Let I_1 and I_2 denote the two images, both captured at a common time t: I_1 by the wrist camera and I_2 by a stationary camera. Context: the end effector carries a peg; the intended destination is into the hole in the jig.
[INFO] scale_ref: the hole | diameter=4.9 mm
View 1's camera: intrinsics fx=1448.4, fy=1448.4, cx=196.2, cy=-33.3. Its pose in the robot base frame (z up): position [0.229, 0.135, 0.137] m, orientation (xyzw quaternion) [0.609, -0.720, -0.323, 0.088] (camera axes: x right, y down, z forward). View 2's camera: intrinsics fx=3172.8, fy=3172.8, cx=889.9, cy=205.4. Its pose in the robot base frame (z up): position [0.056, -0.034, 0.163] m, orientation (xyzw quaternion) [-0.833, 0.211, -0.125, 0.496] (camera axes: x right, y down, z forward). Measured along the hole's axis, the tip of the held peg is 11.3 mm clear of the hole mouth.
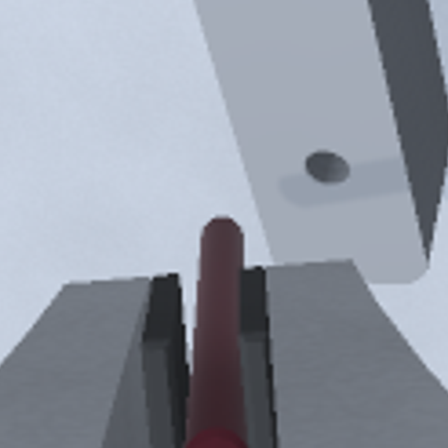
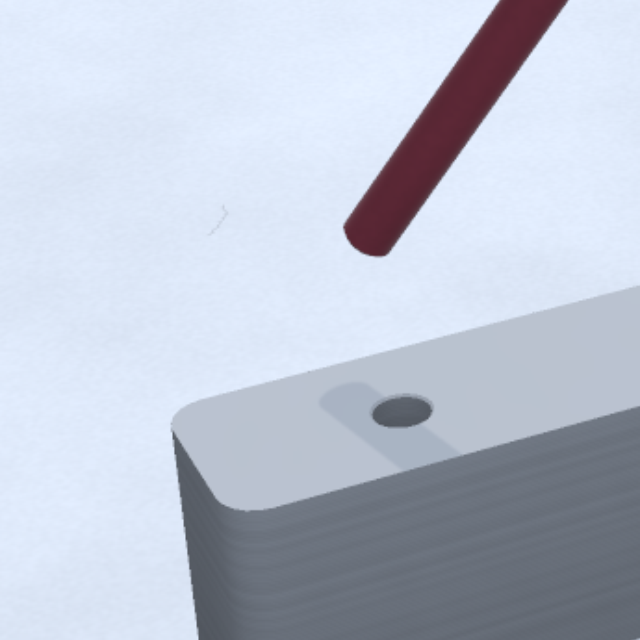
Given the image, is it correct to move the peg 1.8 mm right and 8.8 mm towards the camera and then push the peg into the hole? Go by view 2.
Not yet. Swing the peg's rear end 32° left and 12° away from the camera, pivoting on its tip. Then make that move, and guide it straight in.

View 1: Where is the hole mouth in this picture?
[327, 169]

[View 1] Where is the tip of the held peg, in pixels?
[222, 236]

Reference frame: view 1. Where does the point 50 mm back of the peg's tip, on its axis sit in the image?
[217, 425]

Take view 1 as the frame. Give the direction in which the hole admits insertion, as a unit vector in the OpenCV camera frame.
[0.27, -0.57, 0.78]

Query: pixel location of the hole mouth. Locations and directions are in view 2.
[401, 410]

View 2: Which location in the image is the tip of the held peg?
[364, 241]

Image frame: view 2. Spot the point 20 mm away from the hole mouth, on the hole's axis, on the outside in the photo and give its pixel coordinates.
[383, 196]

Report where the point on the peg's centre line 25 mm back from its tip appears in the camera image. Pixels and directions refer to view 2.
[516, 24]

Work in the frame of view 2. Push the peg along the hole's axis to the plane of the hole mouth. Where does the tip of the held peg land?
[375, 358]

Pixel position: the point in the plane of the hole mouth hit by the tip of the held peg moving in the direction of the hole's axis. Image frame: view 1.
[248, 162]

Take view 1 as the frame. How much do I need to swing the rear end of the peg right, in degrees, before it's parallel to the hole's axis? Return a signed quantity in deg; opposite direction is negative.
-6

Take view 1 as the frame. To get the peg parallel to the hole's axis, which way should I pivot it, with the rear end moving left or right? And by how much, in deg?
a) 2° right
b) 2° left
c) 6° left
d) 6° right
c
